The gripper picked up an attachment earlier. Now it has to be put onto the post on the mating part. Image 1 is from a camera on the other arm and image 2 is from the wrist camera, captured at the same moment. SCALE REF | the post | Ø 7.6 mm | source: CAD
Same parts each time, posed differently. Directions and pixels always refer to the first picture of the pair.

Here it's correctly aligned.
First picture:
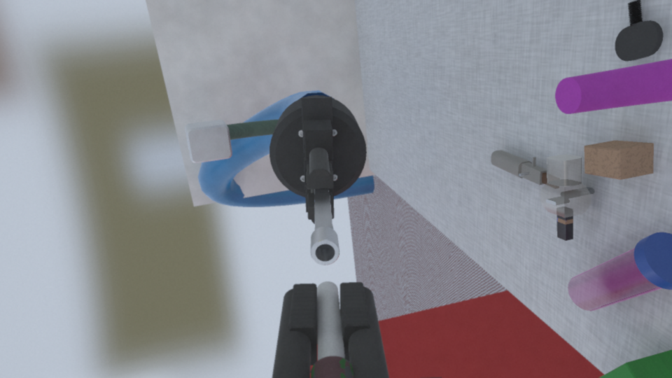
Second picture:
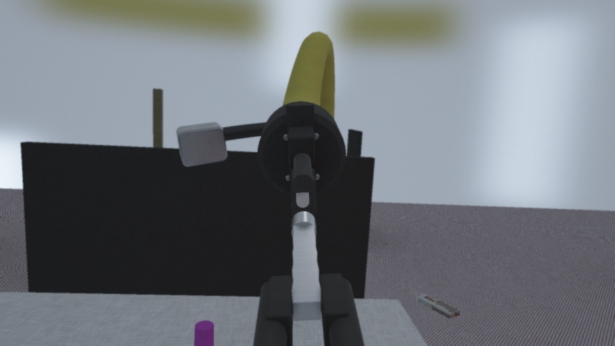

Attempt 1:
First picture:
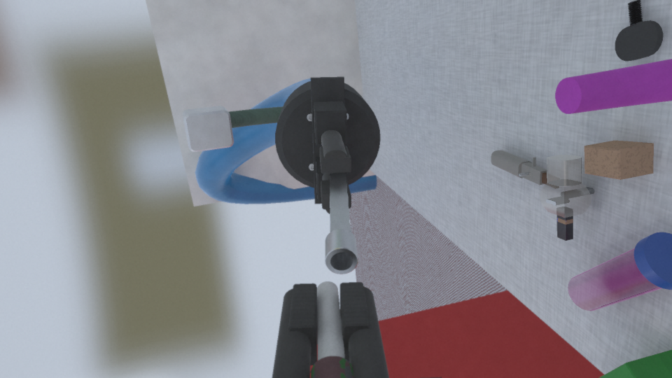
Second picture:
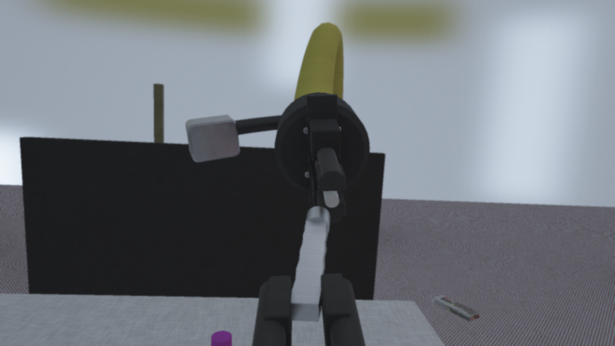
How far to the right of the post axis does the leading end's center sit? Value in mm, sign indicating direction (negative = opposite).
6.0
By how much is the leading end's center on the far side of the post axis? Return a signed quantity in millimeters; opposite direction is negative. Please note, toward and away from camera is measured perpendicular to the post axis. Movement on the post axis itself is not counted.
-7.3
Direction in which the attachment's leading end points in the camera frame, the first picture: [0.02, 0.46, -0.89]

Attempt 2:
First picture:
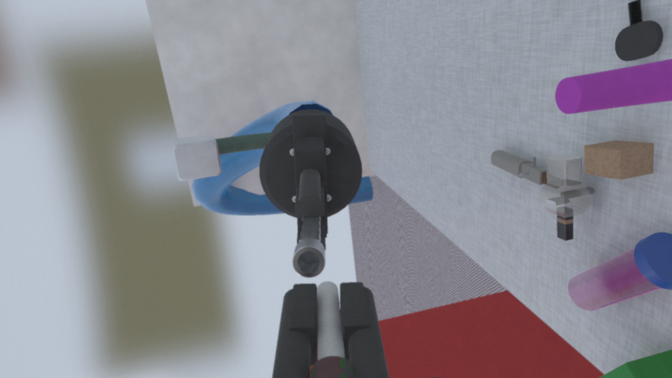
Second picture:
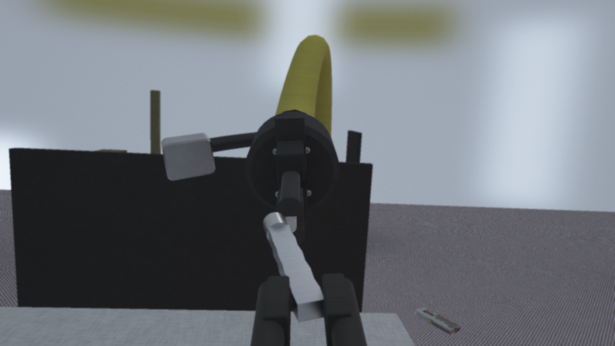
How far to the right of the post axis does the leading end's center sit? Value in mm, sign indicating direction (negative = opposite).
-6.4
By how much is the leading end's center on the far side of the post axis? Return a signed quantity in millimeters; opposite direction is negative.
-7.3
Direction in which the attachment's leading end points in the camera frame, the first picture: [0.04, 0.12, -0.99]

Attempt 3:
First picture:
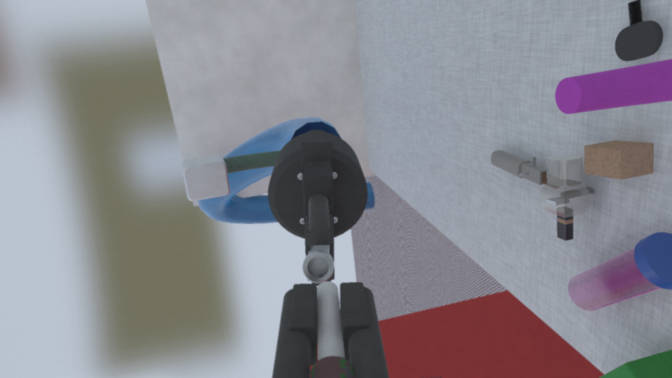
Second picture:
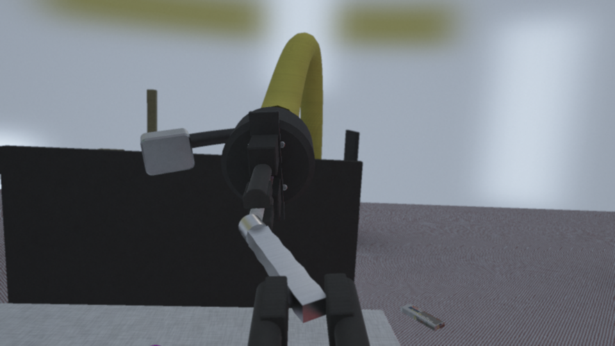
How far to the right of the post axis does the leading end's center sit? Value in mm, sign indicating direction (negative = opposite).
-3.1
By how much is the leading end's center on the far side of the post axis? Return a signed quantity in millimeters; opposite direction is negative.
-1.1
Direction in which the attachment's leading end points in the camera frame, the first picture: [0.01, -0.07, -1.00]

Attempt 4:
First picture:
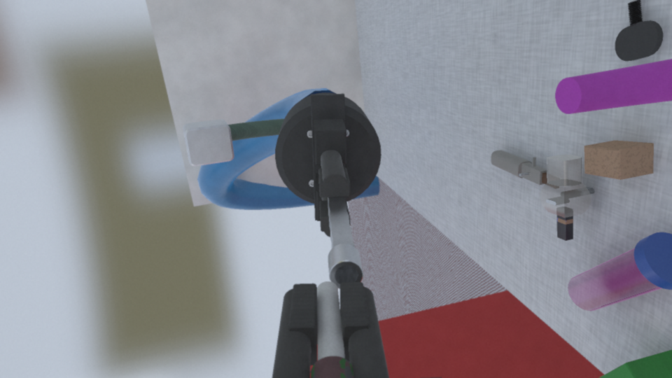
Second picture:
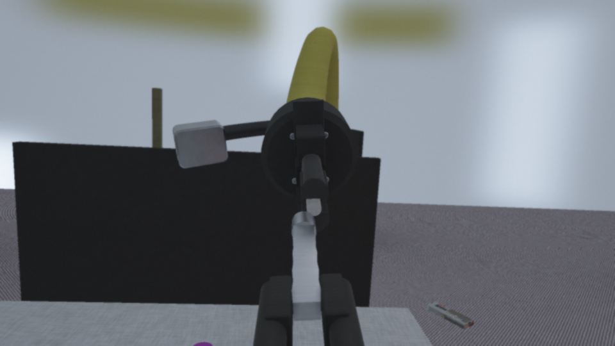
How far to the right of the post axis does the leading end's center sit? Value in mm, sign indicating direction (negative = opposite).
7.1
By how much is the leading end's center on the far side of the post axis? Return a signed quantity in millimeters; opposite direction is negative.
-5.2
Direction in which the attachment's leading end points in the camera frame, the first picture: [0.05, 0.35, -0.94]

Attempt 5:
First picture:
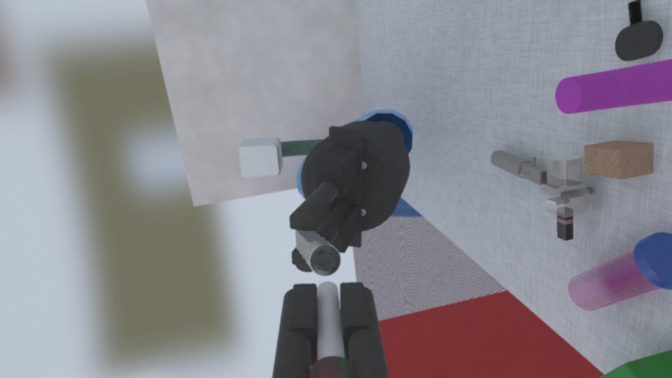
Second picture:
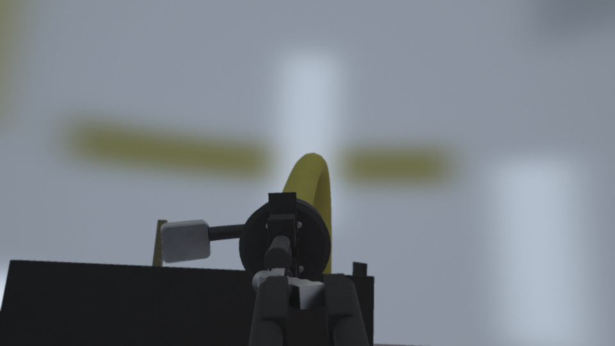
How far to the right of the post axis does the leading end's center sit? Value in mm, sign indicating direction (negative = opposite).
-0.1
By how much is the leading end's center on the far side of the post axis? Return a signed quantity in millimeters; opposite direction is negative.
-5.7
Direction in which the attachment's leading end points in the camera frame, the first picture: [0.19, 0.01, -0.98]
